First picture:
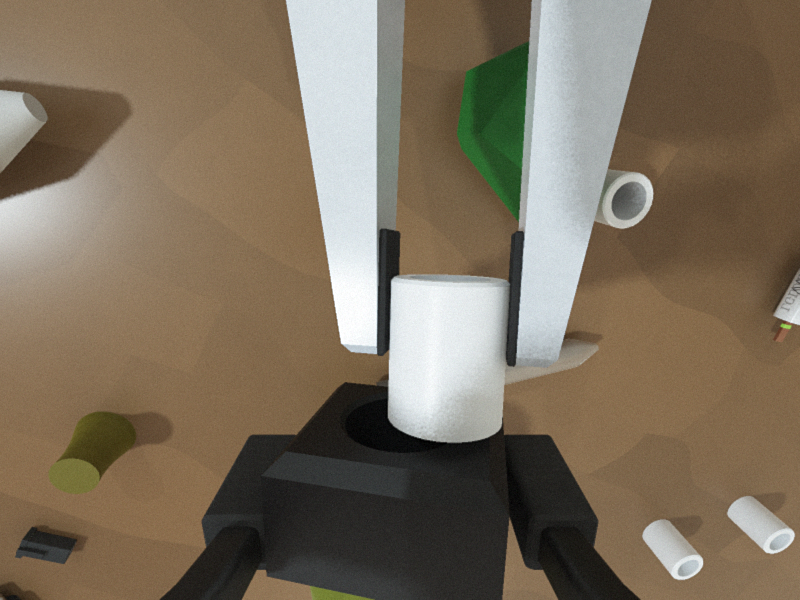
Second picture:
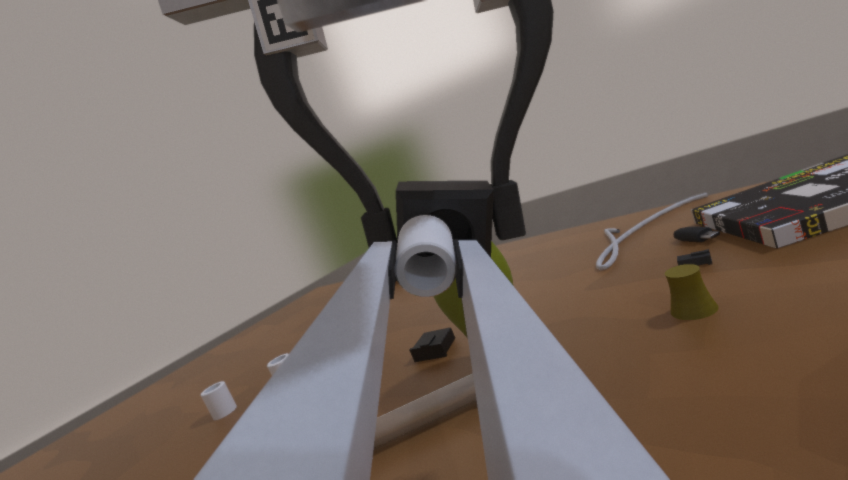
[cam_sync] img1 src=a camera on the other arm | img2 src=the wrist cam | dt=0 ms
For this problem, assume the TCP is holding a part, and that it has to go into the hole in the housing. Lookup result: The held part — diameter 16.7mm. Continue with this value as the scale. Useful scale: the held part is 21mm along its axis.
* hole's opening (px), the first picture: (401, 417)
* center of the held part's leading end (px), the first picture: (444, 416)
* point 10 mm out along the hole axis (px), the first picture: (403, 354)
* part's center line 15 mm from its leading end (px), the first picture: (448, 316)
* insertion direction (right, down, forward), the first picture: [-0.02, 0.98, 0.21]
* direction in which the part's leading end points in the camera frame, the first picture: [-0.03, 0.99, 0.13]
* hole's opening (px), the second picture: (445, 237)
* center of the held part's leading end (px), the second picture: (425, 240)
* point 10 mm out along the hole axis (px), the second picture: (446, 248)
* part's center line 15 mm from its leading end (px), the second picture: (425, 261)
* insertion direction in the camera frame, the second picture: [0.00, -0.32, 0.95]
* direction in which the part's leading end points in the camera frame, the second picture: [-0.01, -0.40, 0.92]
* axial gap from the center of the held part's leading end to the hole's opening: 1 mm
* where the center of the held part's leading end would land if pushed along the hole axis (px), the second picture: (425, 239)
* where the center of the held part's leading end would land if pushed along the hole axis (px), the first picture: (443, 421)

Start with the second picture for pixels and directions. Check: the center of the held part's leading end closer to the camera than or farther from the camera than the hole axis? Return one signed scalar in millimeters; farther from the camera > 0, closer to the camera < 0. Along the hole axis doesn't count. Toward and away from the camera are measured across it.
0

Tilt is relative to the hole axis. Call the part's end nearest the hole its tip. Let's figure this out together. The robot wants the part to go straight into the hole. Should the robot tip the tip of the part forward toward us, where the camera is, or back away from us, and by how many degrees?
Back away from us, 5 degrees.

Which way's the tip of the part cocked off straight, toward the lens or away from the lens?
Toward

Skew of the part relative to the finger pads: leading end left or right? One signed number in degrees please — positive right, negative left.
0

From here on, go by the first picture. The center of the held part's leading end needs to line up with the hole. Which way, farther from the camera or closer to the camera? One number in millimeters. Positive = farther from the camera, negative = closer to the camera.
0
